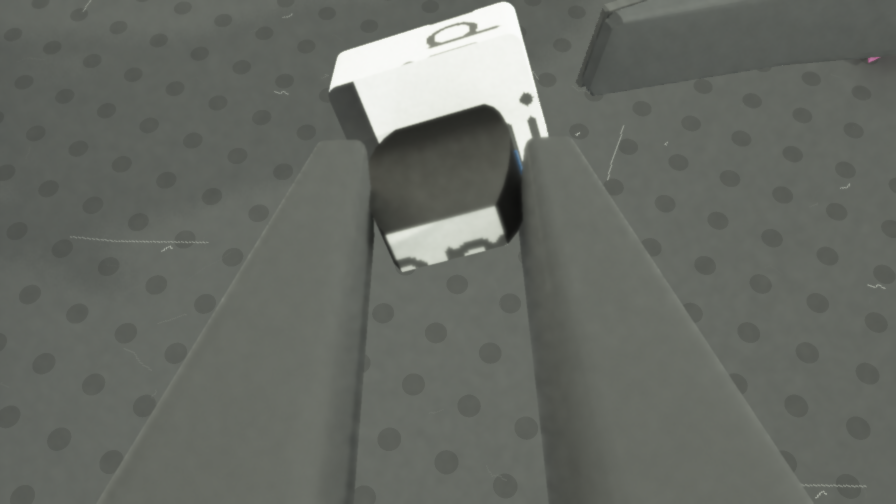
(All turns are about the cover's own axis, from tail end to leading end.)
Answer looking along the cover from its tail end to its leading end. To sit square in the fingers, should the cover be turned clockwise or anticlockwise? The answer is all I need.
clockwise
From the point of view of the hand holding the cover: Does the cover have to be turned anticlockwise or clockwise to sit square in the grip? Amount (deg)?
17 degrees clockwise
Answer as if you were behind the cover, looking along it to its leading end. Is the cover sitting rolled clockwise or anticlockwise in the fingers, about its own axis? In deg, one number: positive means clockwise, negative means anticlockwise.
-17
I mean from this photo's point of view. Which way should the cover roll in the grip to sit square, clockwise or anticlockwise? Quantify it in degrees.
17 degrees clockwise
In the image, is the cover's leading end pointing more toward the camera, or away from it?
away
